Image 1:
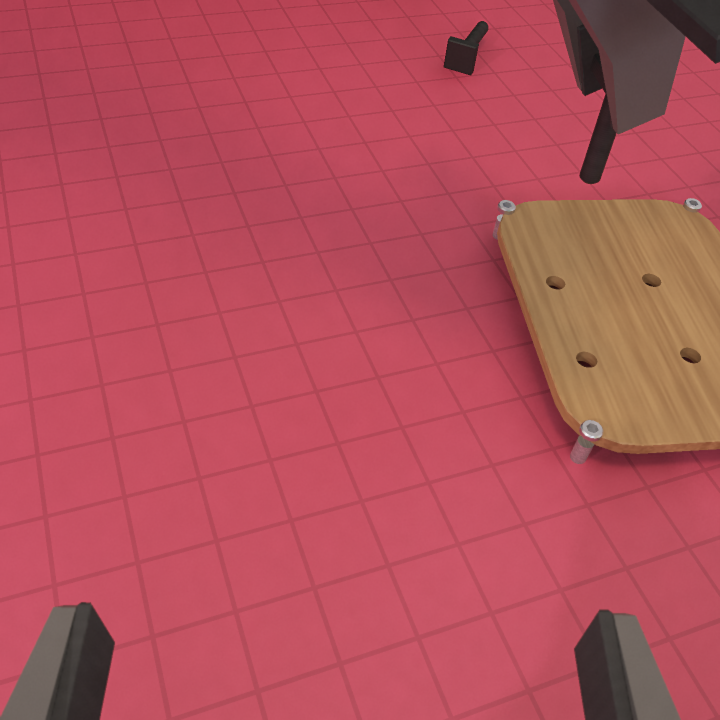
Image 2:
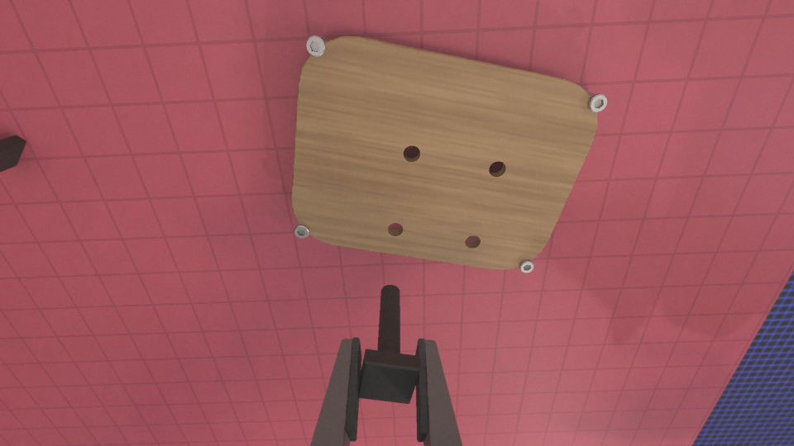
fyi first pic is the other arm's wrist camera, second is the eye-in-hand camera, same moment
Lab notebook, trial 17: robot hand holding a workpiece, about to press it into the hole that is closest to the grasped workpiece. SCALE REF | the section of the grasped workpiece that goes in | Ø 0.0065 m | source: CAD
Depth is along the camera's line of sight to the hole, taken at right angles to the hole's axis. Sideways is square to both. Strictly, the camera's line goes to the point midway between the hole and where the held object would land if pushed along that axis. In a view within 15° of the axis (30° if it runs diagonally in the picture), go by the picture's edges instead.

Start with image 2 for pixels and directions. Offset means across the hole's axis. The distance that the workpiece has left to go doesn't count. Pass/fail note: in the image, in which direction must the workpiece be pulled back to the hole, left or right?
Right
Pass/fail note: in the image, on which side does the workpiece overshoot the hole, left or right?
Left
